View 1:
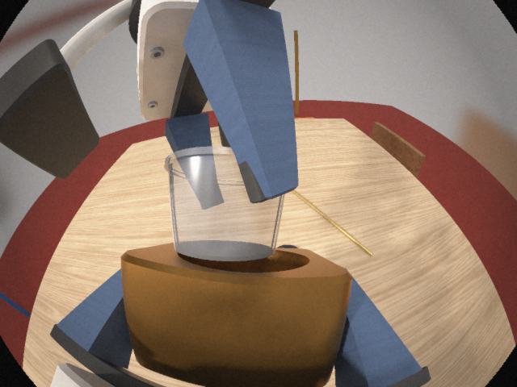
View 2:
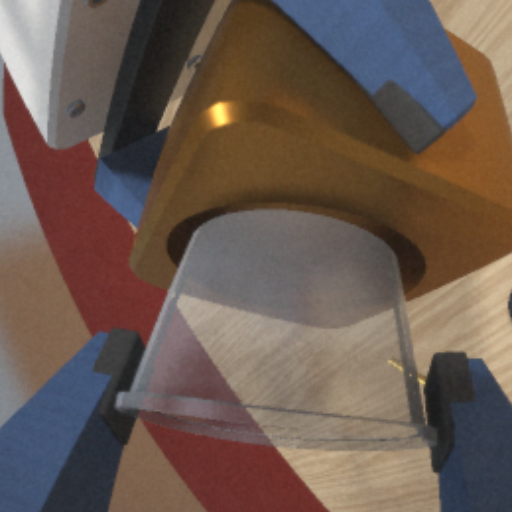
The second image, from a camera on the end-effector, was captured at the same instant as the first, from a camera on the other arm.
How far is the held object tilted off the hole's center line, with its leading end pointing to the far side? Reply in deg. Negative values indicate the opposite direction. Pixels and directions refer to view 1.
2
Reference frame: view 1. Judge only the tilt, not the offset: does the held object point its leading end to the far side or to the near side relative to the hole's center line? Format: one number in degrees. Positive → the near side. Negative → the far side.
-2
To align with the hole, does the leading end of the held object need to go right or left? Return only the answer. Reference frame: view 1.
right
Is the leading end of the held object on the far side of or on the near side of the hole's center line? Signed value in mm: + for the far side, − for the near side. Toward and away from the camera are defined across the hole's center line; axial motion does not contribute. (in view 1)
-3
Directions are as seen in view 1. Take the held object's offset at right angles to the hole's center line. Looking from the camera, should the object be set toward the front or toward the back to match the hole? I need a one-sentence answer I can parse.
It should be set toward the back.
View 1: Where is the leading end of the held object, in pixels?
[224, 249]
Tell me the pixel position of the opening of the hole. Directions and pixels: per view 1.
[243, 255]
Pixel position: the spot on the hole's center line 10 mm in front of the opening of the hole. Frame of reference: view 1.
[244, 229]
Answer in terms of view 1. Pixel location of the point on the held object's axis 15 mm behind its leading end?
[226, 208]
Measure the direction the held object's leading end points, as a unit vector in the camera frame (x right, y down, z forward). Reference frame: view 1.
[-0.03, 0.99, -0.15]
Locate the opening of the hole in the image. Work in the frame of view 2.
[294, 271]
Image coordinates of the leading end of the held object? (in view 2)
[293, 266]
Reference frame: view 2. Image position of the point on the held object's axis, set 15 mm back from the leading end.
[283, 349]
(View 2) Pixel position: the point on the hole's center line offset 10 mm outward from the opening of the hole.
[290, 321]
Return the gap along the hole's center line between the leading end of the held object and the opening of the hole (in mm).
2
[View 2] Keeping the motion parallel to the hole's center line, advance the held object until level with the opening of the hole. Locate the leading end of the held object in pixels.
[294, 254]
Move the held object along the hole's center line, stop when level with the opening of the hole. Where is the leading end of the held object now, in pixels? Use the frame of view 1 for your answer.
[224, 255]
